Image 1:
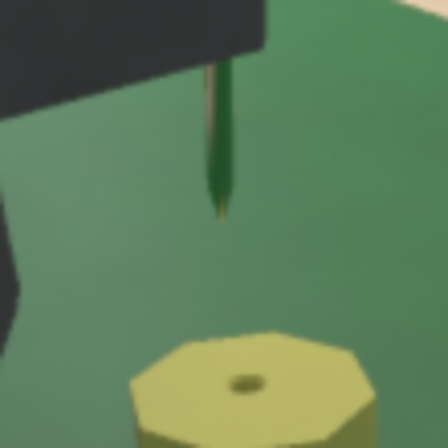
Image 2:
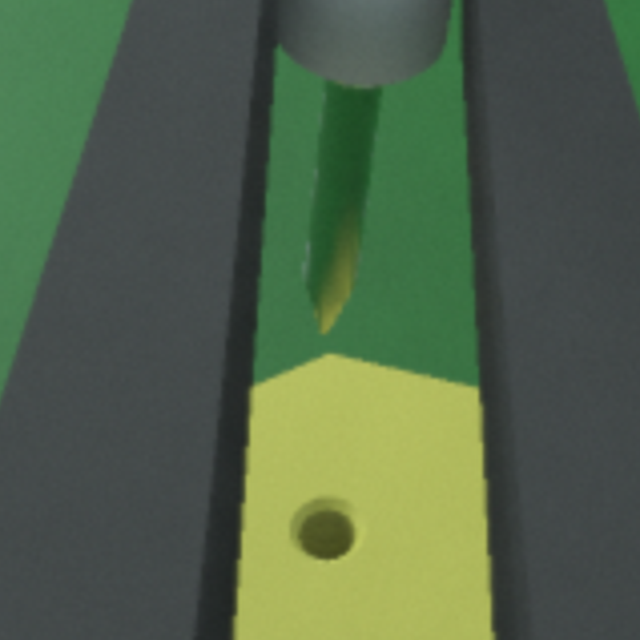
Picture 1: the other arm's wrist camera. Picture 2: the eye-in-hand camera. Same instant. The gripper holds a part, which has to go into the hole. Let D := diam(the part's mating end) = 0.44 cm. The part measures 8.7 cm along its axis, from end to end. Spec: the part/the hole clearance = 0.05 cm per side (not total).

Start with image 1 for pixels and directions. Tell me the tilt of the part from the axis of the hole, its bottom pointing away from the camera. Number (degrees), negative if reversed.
+5

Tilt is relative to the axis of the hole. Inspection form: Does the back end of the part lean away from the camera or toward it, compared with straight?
The back end leans 5° toward the camera.

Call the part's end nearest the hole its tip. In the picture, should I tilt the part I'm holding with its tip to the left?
No

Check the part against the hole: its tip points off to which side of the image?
Left

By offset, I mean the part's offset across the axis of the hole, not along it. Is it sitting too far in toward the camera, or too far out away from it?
Too far in toward the camera

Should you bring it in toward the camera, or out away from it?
Out away from it
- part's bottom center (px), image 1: [221, 221]
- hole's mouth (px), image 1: [246, 383]
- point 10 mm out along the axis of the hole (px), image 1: [242, 330]
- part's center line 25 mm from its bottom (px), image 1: [218, 75]
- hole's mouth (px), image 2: [327, 529]
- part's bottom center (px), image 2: [323, 331]
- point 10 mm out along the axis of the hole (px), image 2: [326, 460]
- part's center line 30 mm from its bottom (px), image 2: [356, 56]
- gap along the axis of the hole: 30.0 mm
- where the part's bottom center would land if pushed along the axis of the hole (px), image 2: [326, 553]
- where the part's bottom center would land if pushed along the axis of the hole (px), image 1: [232, 387]
